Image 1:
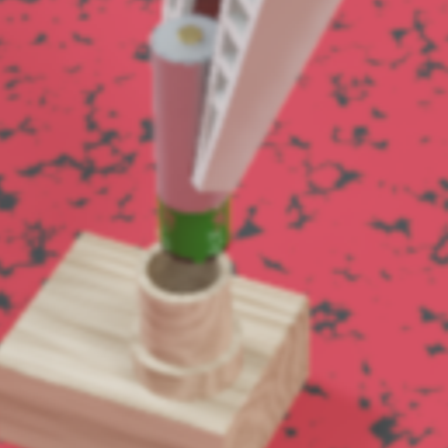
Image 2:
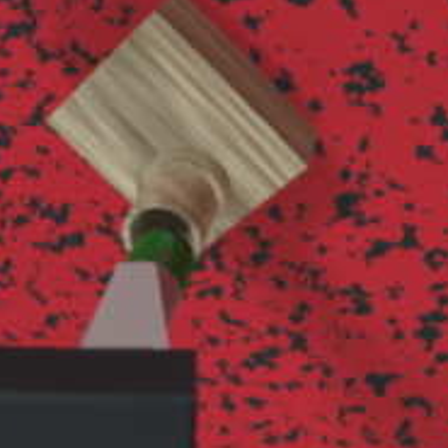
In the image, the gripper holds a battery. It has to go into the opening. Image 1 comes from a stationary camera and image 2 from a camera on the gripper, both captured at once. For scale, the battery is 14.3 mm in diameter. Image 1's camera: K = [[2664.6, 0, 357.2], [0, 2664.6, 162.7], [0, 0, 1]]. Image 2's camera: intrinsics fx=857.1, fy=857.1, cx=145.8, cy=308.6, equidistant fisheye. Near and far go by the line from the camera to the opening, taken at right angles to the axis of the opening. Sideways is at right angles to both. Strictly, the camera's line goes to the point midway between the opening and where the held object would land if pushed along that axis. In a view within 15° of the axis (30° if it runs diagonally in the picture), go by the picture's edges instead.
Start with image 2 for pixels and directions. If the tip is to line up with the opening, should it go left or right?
left
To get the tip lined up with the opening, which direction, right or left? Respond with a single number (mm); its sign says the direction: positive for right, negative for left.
-2
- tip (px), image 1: (195, 240)
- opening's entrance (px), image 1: (183, 269)
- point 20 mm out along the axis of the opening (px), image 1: (180, 192)
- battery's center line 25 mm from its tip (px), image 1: (192, 142)
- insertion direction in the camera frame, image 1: [-0.01, 0.76, 0.65]
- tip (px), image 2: (164, 256)
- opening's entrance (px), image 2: (161, 238)
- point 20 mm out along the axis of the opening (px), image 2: (136, 285)
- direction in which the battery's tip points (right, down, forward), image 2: [0.27, -0.56, 0.78]
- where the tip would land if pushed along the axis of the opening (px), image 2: (172, 240)
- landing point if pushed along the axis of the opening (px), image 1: (196, 267)
